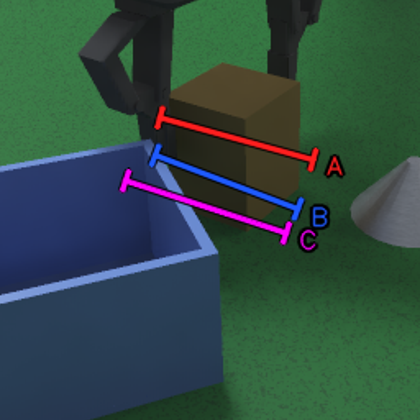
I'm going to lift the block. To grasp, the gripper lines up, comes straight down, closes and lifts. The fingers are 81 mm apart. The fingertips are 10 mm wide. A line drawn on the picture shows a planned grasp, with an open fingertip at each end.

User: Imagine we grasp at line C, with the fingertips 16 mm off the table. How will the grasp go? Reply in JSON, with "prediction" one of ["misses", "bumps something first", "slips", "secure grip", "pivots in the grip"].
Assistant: {"prediction": "misses"}
